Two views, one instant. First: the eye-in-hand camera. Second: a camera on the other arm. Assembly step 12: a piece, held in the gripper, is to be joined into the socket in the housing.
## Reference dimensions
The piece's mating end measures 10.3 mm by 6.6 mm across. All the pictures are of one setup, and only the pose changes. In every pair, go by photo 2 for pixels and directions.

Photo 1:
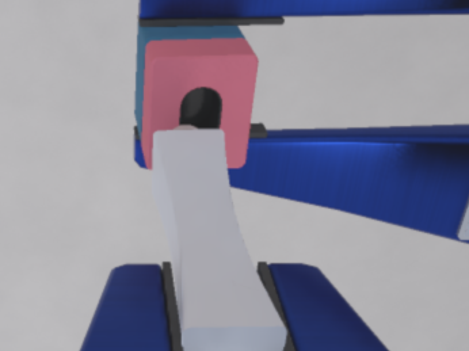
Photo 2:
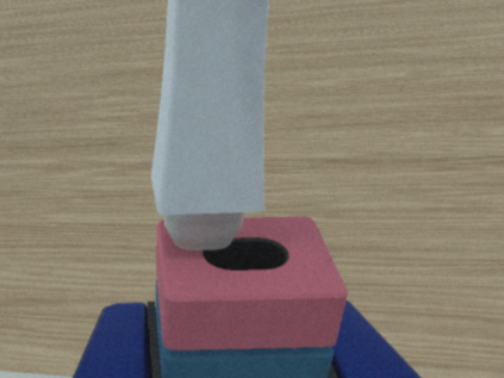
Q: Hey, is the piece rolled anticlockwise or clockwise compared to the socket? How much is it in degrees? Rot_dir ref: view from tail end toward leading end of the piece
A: anticlockwise, 1 deg
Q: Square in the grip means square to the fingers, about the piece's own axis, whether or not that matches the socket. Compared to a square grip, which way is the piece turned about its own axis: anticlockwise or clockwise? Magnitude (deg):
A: anticlockwise, 1 deg
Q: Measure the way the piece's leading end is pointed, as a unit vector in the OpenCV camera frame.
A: [0.02, 0.83, 0.56]

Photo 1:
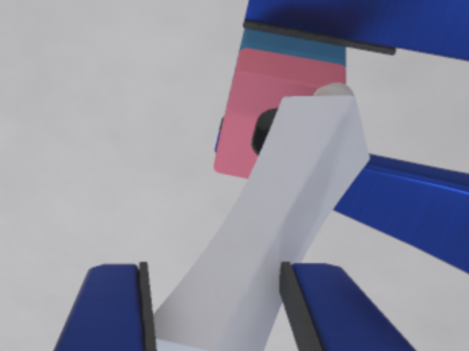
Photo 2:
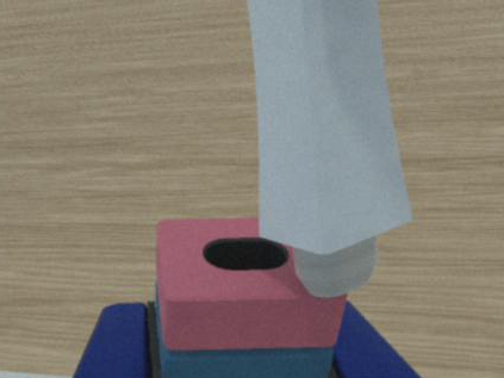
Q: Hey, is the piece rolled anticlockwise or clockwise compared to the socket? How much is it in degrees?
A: anticlockwise, 26 deg
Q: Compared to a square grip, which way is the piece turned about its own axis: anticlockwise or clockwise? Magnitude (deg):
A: anticlockwise, 26 deg
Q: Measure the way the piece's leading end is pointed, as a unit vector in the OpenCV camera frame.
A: [0.21, 0.91, 0.35]

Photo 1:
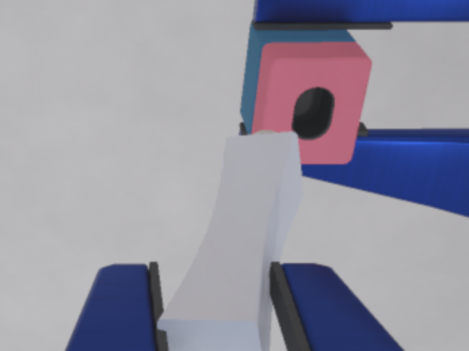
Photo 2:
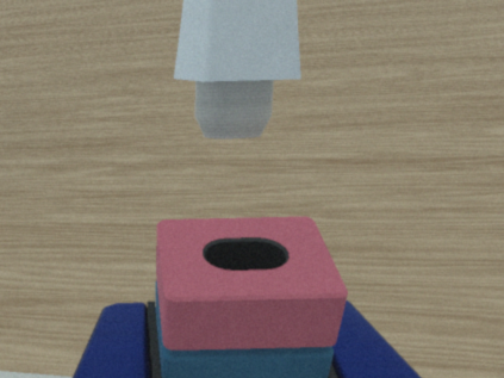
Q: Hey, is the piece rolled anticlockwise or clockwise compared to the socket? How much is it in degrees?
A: anticlockwise, 14 deg
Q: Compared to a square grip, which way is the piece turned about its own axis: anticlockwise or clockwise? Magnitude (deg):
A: anticlockwise, 13 deg
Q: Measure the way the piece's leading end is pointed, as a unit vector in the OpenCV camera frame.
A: [0.01, 0.94, 0.33]

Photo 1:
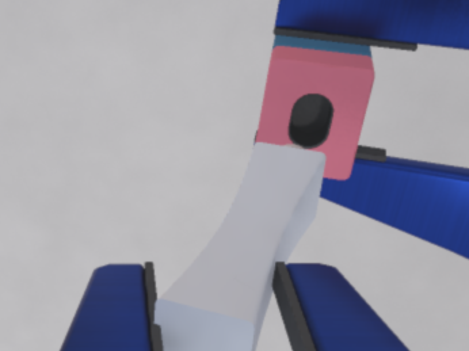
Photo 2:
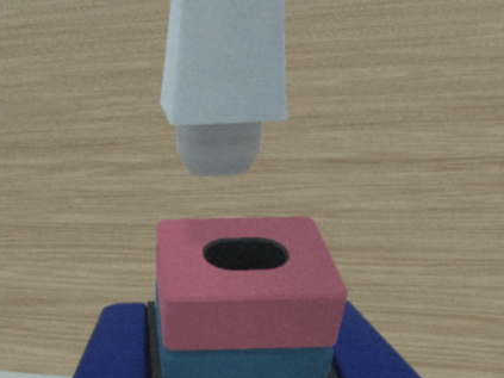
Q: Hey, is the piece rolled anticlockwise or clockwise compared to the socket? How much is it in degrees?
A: anticlockwise, 3 deg
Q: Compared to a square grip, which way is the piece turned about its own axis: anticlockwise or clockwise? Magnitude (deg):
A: clockwise, 1 deg
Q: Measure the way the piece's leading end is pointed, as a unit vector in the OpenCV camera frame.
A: [0.03, 0.88, 0.47]

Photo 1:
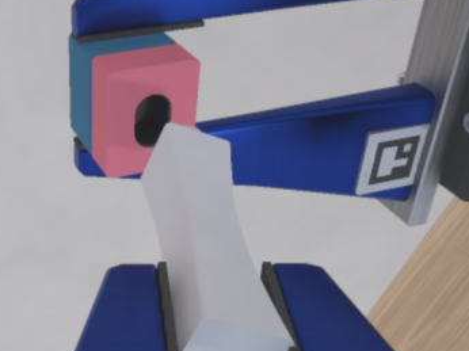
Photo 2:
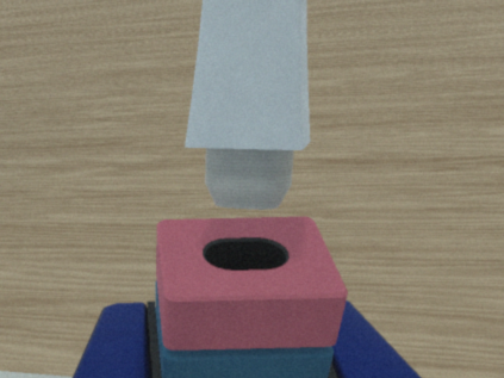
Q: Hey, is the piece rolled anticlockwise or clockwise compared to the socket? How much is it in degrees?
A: clockwise, 20 deg
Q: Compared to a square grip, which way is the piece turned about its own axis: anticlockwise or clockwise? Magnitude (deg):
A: clockwise, 20 deg
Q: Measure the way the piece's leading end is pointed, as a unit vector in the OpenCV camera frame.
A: [0.01, 0.96, 0.29]
